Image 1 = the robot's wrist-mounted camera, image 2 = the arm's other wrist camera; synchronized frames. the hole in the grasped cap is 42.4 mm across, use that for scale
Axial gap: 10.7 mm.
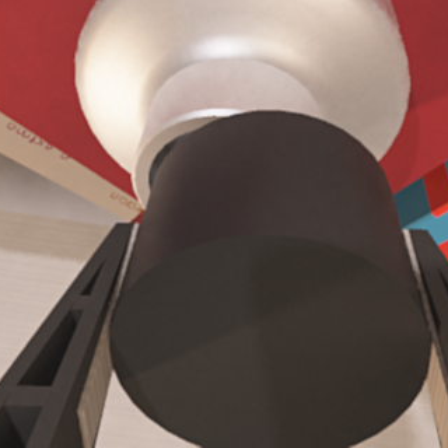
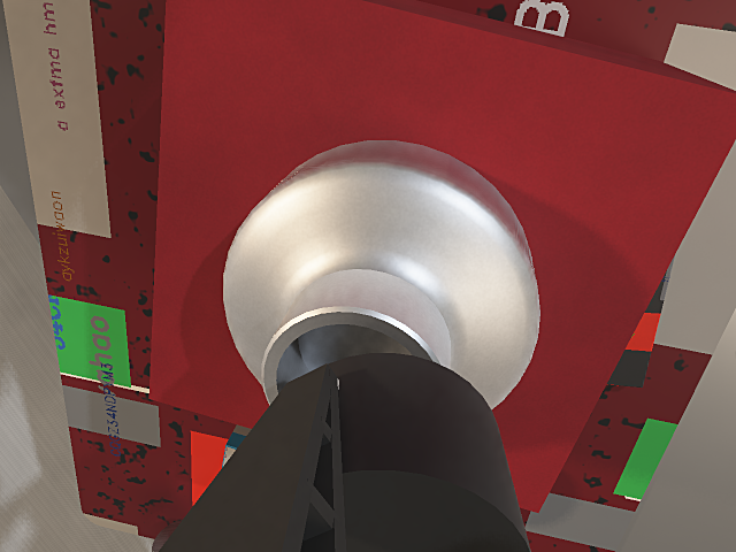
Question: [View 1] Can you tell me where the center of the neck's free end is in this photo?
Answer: (228,188)
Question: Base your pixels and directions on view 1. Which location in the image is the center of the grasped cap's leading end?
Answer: (270,213)
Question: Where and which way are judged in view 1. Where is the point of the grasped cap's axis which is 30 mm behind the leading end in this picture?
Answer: (268,351)
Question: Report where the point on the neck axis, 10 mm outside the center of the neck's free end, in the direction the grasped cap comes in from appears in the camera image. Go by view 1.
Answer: (223,225)
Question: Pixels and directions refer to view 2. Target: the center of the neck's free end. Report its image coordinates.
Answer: (351,391)
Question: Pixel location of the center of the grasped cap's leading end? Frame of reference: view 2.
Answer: (385,450)
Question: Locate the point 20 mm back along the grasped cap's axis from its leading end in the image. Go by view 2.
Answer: (383,528)
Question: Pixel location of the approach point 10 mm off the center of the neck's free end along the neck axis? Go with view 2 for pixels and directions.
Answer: (342,421)
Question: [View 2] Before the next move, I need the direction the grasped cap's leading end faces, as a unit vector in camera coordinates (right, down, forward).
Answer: [0.04, -0.40, 0.91]
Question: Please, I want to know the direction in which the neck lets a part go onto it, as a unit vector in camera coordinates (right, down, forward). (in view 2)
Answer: [0.17, -0.44, 0.88]
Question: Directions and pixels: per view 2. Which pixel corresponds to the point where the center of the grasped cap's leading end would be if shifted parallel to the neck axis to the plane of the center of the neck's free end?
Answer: (391,416)
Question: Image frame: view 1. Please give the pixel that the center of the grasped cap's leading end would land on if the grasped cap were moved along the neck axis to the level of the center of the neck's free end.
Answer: (272,173)
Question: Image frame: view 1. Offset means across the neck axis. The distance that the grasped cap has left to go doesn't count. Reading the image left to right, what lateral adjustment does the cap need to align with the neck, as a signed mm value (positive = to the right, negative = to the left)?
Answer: -9 mm
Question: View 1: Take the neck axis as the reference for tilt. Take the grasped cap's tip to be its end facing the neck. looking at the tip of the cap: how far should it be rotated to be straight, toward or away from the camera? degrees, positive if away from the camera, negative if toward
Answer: -8°
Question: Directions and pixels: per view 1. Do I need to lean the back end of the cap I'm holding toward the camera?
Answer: No.
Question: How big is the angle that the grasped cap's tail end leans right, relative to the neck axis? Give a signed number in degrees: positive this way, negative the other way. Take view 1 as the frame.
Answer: 1
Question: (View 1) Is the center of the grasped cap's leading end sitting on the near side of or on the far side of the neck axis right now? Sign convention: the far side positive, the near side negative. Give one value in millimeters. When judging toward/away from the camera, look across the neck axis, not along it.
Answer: -6
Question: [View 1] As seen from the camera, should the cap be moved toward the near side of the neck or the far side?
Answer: far
